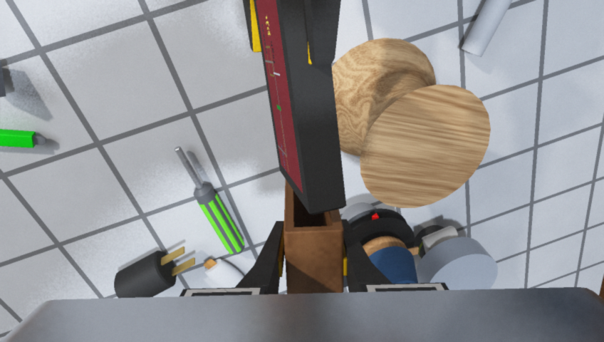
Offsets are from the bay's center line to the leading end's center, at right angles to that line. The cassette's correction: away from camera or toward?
Away from the camera.
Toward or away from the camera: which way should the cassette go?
Away from the camera
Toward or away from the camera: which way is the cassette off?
Toward the camera
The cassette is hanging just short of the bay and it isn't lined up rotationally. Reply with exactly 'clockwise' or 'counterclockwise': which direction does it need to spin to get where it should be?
clockwise
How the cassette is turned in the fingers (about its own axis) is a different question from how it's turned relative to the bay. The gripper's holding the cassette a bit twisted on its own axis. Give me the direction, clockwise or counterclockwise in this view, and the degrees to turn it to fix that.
Counterclockwise, 9.1°
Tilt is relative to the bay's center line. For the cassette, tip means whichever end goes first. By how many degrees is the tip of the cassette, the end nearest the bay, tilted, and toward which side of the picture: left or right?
5.8° to the right
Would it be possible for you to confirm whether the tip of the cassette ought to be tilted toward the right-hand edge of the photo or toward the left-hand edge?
It ought to be tilted toward the left-hand edge.
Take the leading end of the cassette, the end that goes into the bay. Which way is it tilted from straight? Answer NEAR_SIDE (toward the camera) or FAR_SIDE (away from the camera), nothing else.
NEAR_SIDE
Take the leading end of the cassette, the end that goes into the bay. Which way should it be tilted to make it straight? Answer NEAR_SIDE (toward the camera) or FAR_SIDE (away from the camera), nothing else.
FAR_SIDE
